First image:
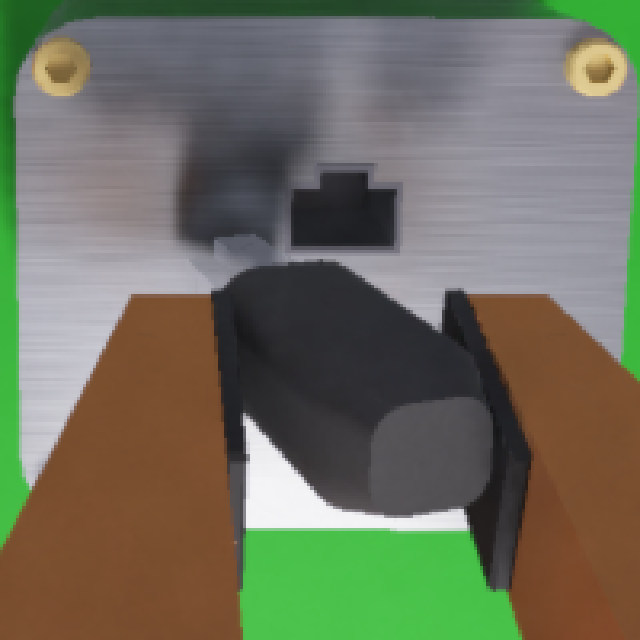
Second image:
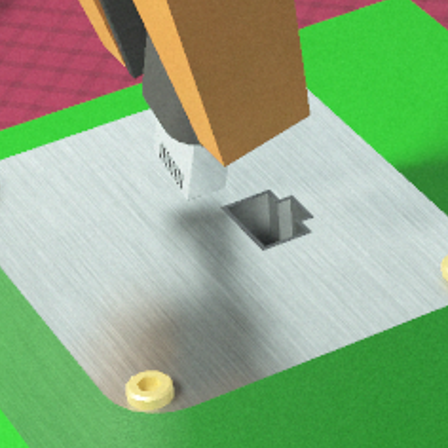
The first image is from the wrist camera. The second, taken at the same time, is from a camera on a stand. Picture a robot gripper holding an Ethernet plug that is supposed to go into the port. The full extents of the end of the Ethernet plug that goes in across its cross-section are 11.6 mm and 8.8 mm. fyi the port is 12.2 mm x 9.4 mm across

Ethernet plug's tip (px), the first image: x=233, y=281
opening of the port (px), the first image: x=343, y=218
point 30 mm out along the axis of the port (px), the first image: x=394, y=315
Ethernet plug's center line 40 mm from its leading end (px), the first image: x=406, y=435
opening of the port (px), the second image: x=266, y=219
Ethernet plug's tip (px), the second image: x=189, y=169
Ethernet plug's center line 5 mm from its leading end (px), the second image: x=191, y=147
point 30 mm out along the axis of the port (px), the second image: x=253, y=54
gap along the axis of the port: 4 mm
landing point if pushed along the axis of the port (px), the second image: x=191, y=192
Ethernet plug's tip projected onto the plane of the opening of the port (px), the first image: x=230, y=268

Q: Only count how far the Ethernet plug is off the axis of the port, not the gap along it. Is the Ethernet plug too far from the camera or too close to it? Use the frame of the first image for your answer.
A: Too far from the camera, by 1 mm.

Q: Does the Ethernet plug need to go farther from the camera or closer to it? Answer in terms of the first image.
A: Closer to the camera, by 1 mm.

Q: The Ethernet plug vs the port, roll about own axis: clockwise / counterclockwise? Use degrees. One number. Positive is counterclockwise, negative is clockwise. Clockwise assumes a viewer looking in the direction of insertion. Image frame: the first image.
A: 0.0

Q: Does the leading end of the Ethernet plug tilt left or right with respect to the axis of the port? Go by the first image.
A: left

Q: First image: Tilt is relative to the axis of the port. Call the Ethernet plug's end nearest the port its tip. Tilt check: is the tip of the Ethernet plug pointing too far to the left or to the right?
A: left

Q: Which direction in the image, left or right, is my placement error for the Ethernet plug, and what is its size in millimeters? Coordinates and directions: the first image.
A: Left, 14 mm

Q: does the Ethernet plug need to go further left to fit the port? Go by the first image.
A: no

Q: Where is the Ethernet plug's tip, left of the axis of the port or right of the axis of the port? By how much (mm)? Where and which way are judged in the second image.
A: left, 11 mm

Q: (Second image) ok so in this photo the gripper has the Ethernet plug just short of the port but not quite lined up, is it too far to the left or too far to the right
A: too far to the left
